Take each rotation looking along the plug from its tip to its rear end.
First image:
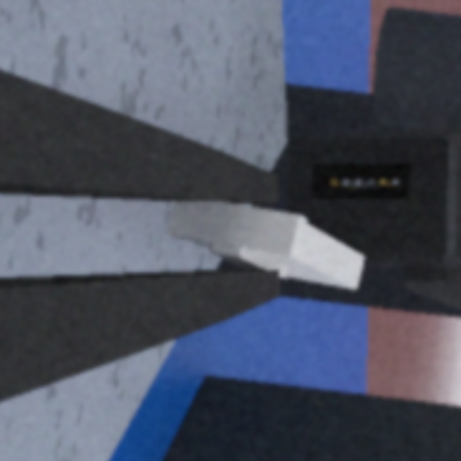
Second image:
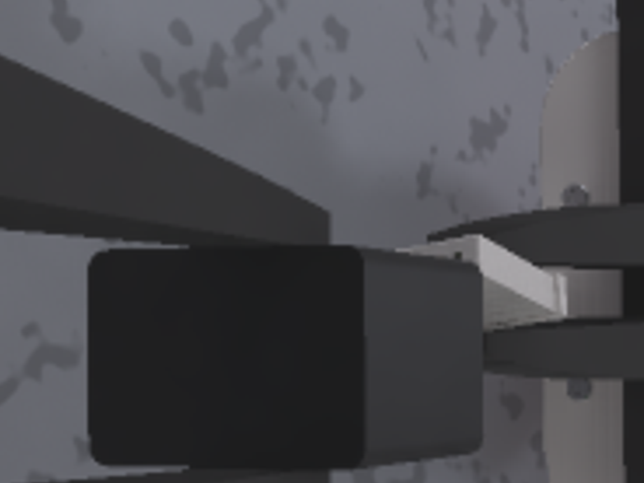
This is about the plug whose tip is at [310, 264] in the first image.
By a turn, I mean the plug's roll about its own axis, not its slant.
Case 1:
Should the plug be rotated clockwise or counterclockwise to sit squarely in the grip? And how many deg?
clockwise, 9 deg
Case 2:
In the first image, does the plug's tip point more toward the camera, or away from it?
away
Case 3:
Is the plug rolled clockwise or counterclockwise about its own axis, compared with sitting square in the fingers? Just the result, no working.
counterclockwise
